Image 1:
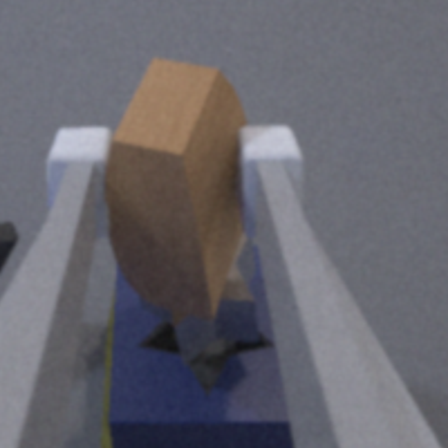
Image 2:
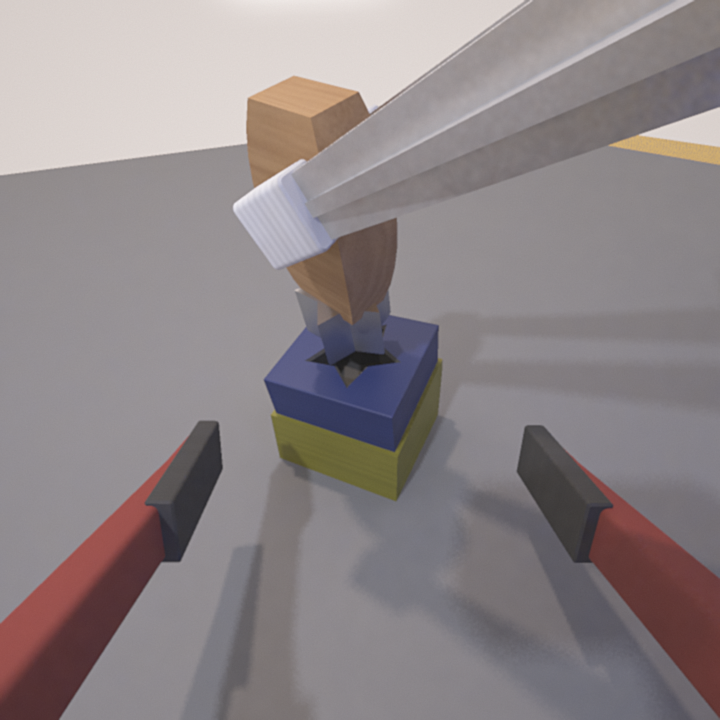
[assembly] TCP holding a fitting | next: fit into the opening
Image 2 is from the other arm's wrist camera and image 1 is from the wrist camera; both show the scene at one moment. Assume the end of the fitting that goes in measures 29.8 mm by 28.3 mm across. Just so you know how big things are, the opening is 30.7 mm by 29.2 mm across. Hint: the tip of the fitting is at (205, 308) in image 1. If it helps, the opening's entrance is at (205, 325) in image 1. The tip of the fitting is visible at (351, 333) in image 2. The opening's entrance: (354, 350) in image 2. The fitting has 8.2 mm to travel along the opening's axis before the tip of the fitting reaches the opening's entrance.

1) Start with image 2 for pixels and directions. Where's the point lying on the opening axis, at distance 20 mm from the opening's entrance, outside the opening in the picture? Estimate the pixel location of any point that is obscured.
(347, 305)

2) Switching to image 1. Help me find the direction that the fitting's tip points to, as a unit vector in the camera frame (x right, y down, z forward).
[0.13, 0.74, 0.66]

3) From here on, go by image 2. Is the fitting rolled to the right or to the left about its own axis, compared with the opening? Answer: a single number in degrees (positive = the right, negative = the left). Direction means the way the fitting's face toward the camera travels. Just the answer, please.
-20

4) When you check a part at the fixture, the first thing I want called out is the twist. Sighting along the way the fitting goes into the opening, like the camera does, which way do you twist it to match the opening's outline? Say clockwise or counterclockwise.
counterclockwise

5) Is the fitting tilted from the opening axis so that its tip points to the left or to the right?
right

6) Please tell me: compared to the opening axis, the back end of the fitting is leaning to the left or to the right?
left

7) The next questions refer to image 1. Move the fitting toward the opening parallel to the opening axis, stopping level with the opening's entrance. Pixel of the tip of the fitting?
(205, 326)

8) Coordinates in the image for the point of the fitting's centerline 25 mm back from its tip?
(195, 252)

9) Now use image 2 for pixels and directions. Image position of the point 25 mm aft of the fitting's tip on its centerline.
(339, 277)

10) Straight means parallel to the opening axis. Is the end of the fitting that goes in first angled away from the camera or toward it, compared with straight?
away

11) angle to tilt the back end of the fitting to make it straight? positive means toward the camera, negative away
-6°

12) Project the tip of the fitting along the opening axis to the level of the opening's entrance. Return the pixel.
(354, 350)

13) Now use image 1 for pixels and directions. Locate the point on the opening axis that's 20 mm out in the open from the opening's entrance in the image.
(206, 281)

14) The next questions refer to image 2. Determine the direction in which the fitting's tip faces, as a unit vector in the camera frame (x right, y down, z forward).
[0.13, 0.62, 0.77]

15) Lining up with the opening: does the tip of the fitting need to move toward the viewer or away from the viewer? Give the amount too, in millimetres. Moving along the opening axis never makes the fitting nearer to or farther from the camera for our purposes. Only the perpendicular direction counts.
0.1 mm away

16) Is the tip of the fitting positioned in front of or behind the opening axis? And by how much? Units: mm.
0.1 mm in front

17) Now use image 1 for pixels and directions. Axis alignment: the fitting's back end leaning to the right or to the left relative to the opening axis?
left

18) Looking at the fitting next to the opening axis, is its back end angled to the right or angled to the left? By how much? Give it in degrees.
6° left
